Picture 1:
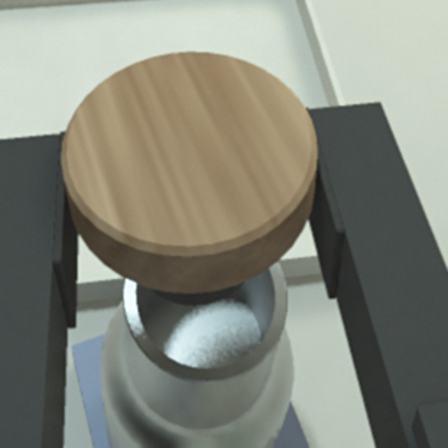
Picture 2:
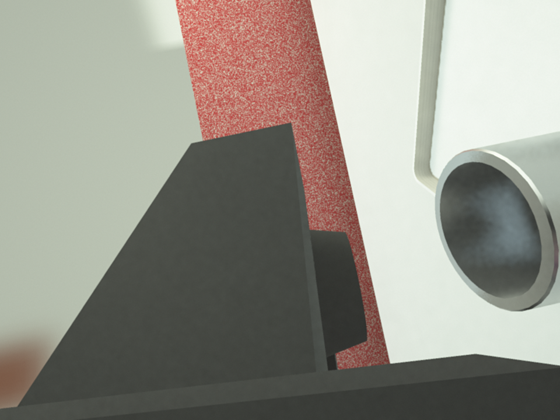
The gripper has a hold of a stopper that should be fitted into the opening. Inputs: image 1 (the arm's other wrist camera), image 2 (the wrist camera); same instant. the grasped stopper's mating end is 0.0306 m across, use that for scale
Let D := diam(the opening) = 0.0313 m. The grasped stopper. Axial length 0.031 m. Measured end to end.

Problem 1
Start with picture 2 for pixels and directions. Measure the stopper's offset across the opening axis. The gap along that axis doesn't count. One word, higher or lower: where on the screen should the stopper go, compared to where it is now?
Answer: higher
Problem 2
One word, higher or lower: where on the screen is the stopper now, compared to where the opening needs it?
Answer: lower
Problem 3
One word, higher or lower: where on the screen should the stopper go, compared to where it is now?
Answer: higher
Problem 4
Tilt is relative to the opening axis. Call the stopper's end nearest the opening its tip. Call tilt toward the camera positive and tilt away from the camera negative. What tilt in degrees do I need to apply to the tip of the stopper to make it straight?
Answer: -8°
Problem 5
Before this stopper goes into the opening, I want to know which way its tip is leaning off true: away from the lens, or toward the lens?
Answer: Toward the lens
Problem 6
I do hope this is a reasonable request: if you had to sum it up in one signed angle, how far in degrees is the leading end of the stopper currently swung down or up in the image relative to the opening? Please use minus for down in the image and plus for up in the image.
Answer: -4°
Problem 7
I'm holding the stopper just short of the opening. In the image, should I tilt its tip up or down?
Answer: Up
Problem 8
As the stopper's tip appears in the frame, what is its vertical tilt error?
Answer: Tip tilted down
